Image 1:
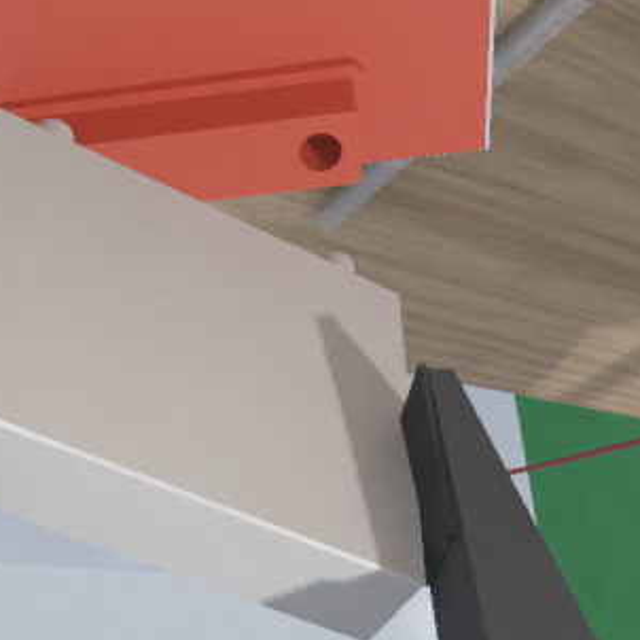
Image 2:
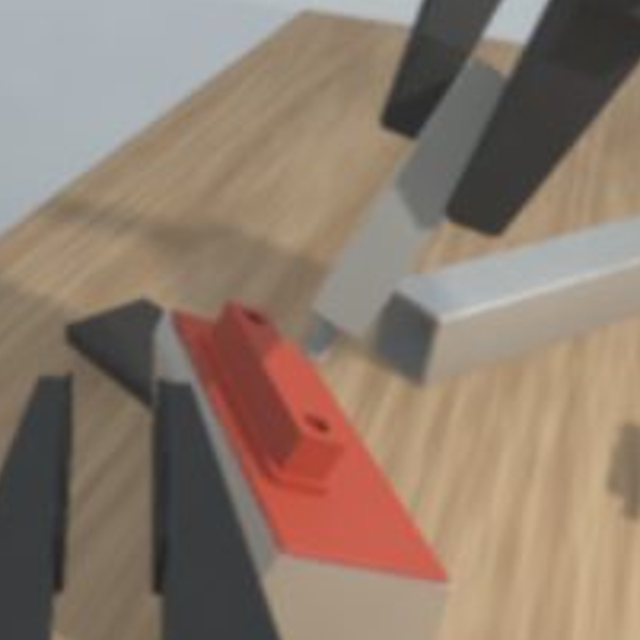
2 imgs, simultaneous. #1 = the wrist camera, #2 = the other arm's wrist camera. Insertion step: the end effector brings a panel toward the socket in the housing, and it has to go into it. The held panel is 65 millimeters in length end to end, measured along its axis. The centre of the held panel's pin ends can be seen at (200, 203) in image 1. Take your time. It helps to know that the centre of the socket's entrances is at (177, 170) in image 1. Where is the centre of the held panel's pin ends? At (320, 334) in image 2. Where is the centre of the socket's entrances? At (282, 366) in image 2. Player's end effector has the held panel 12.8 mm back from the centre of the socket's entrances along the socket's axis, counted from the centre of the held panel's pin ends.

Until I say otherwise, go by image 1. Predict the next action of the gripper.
Swing the panel's rear end 4.7° right and 4.9° away from the camera, pivoting on its leading end. Twist it 33.6° counterclockwise, as seen from its rear end. Move the panel 3.8 mm left and 2.5 mm away from the camera. Then push it straight in.
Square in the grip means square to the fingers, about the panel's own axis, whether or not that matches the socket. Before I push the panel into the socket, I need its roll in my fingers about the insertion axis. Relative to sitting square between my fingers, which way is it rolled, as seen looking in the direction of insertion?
Clockwise
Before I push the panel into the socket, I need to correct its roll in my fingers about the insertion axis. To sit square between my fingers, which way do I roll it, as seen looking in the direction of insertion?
Counterclockwise
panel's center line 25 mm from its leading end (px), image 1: (179, 296)
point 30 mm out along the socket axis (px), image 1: (168, 286)
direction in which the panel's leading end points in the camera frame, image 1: [0.06, -0.64, 0.76]
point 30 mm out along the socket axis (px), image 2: (345, 261)
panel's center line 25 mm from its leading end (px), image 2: (381, 243)
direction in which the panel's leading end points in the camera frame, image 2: [-0.50, 0.78, 0.37]
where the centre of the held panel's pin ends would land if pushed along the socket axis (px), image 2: (294, 377)
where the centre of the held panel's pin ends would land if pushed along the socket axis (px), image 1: (202, 158)
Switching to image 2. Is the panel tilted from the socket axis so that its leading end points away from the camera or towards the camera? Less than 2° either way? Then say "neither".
towards
